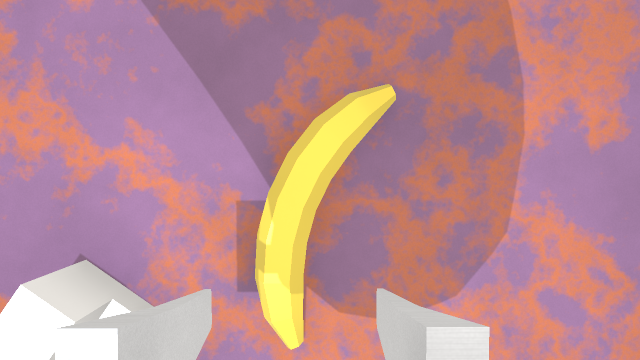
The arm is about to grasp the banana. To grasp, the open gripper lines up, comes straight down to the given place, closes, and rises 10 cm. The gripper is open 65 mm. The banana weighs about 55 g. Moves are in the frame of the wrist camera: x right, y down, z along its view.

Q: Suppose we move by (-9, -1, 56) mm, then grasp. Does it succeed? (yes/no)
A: yes

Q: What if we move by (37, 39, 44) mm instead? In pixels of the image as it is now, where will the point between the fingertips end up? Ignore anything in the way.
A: (372, 352)

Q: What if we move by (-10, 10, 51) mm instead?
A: (282, 292)

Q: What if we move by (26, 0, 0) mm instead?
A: (359, 307)

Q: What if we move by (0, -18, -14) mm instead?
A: (291, 271)
